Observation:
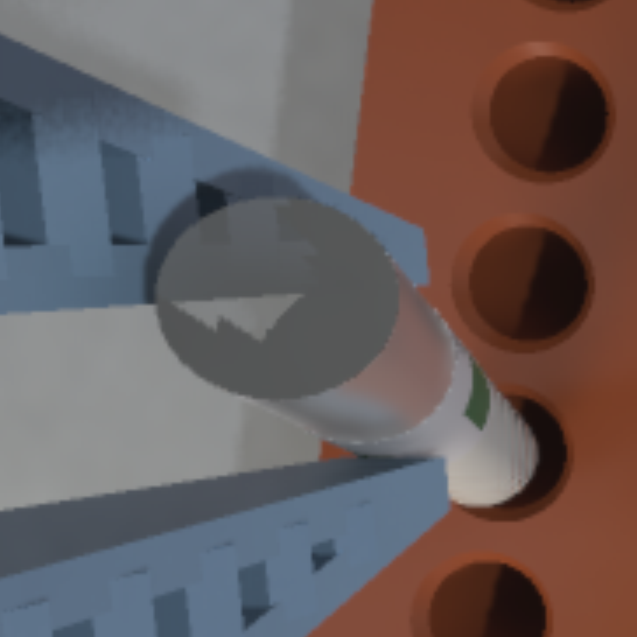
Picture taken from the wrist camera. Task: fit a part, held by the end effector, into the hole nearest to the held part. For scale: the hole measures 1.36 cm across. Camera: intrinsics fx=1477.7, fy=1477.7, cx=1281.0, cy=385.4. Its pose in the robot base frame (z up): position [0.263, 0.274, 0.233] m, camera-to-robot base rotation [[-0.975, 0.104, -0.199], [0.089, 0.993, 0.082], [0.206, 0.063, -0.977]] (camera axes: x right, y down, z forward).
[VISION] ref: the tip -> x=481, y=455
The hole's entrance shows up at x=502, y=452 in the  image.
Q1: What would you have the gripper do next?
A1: Swing the part's rear end 7° down in the image and 21° away from the camera, pivoting on its tip. Move the part 1 mm toward the camera. Then guide it straight in.

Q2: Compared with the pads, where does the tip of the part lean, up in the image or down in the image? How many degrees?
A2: down, 13°

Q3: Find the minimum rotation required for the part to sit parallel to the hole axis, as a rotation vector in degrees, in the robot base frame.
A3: [-8, 20, 2]

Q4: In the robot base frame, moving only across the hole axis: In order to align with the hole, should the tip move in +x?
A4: no

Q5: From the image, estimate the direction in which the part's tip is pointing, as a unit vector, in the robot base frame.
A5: [0.20, 0.18, -0.96]

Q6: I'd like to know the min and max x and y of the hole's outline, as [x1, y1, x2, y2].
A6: [442, 394, 561, 510]

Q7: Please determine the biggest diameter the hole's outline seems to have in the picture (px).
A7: 119 px

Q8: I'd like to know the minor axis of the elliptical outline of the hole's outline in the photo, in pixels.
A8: 115 px

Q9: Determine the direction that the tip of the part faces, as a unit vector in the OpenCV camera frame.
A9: [-0.37, 0.14, 0.92]

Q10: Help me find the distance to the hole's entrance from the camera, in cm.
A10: 19.5 cm

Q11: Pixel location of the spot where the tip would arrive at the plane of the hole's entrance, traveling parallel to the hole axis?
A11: x=493, y=453
